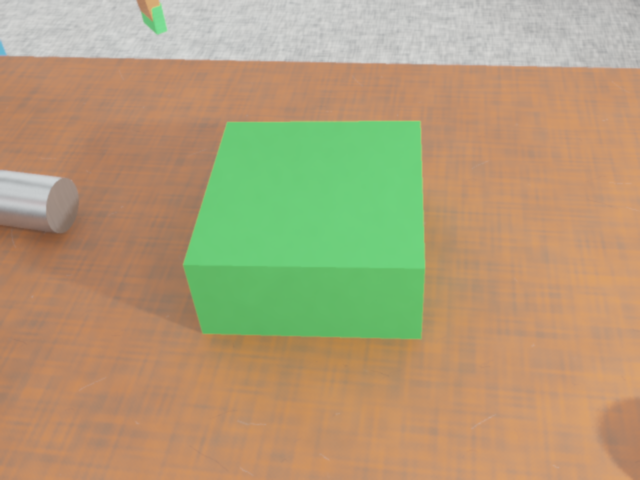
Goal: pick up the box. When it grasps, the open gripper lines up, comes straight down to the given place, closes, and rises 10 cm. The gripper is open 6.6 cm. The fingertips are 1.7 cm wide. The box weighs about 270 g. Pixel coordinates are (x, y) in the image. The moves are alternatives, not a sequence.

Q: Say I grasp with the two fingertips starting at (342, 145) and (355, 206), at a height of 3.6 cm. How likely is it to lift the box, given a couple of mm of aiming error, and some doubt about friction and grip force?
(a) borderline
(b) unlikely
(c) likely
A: b

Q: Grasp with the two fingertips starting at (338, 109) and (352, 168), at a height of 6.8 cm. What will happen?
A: The fingers miss it, and close on air.
